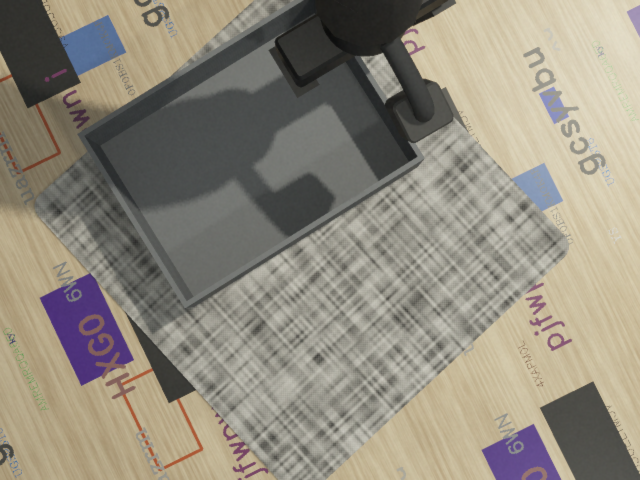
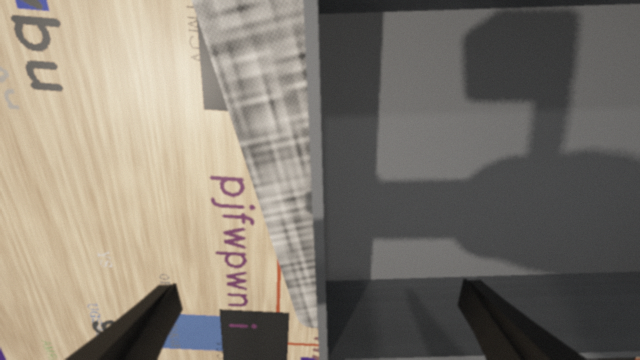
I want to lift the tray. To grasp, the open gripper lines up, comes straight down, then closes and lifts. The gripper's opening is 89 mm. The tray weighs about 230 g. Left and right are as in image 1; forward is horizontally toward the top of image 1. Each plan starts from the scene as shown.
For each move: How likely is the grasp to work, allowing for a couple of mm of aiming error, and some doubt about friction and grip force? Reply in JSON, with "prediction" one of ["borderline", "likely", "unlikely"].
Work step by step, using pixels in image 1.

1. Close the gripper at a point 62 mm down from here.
Open fingertips: (308, 97) and (402, 41)
Their height above the table: 15 mm
Way in: clear.
The fingers overlap it by 41 mm from their tips.
Width at the pads: 3 mm
Once gripped, the pads press on it head-on.
Weight: about 230 g
Center of mass: (254, 152), 108 mm horizontally from the middle of where it's gripped
The pads can hold that.
Answer: {"prediction": "likely"}

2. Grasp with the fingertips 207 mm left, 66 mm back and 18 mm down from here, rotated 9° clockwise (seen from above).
Open fingertips: (33, 162) and (141, 119)
Their height above the table: 58 mm
Way in: clear.
Between the pads: nothing. They close 3 mm short of it.
Answer: {"prediction": "unlikely"}

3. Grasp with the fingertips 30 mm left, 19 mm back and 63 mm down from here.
Open fingertips: (271, 120) and (364, 65)
Their height above the table: 13 mm
Way in: clear.
The fingers overlap it by 42 mm from their tips.
Width at the pads: 4 mm
Once gripped, the pads press on it head-on.
Weight: about 230 g
Center of mass: (254, 152), 107 mm horizontally from the middle of where it's gripped
The pads can hold that.
Answer: {"prediction": "likely"}
